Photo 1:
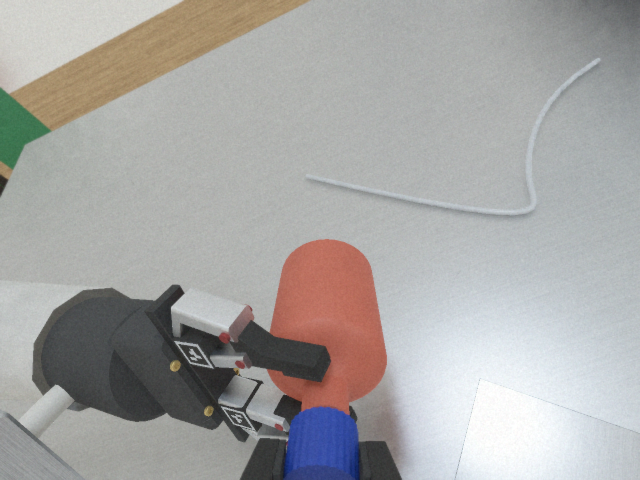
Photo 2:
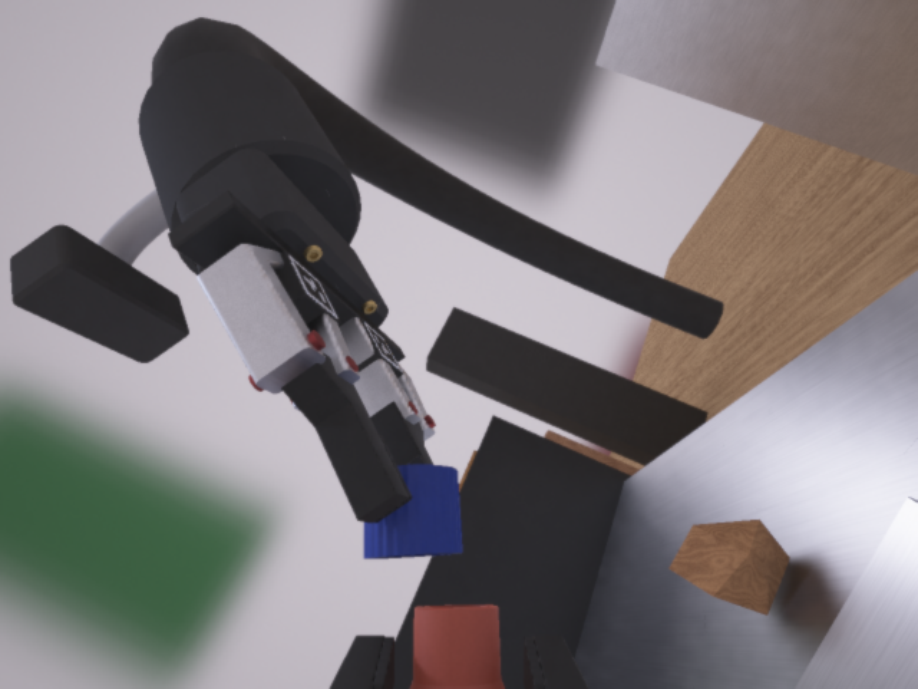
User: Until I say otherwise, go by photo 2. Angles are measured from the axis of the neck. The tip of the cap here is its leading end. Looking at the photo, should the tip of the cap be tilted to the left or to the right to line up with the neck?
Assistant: To the left.
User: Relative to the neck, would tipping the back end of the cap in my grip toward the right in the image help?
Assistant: Yes
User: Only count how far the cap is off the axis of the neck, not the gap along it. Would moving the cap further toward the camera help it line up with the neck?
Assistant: Yes
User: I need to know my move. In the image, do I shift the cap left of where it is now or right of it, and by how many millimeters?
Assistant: Right of it, 9.9 mm
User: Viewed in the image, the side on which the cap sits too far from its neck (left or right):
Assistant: Left
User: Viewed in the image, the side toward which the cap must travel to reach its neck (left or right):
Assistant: Right
